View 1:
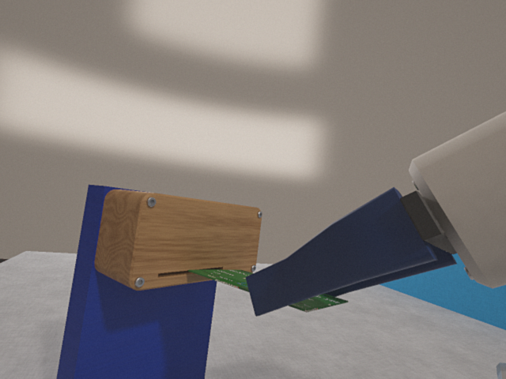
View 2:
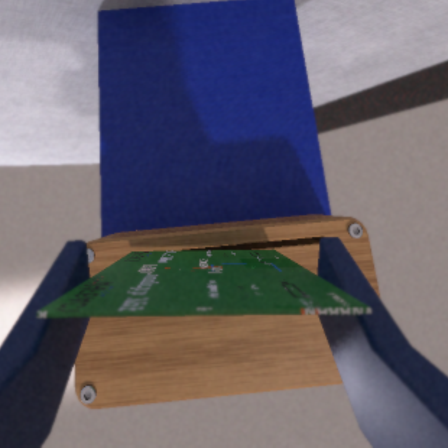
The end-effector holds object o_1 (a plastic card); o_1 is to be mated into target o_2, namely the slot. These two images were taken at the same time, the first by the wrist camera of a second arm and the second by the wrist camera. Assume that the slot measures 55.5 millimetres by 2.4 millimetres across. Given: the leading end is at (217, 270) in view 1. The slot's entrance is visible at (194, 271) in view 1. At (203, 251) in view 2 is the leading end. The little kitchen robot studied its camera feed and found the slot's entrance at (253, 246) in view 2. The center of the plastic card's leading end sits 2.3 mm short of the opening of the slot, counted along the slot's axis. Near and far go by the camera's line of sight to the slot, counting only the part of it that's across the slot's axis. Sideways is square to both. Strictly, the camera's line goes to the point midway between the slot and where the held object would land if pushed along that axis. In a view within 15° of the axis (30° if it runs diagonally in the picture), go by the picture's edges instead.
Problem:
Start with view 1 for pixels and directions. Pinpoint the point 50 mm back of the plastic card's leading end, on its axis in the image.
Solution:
(274, 288)
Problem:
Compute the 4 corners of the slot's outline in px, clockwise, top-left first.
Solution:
(158, 273), (223, 267), (223, 270), (158, 277)
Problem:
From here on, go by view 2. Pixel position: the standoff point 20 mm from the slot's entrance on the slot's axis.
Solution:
(260, 252)
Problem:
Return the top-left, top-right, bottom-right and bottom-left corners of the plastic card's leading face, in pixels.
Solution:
(135, 251), (270, 249), (270, 252), (135, 253)
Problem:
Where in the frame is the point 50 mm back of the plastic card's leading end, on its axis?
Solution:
(203, 274)
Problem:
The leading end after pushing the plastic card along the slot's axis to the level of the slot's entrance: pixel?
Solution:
(203, 251)
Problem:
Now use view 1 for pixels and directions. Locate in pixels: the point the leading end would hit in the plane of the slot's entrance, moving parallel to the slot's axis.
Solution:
(215, 269)
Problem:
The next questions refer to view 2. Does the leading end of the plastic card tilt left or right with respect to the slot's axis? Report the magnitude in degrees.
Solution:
0°
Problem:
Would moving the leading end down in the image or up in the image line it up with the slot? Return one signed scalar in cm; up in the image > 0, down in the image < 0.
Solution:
0.17
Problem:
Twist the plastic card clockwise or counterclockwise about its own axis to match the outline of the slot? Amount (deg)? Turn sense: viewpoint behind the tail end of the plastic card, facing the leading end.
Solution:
counterclockwise, 4°
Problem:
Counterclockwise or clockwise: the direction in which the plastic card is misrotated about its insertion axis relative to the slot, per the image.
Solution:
clockwise
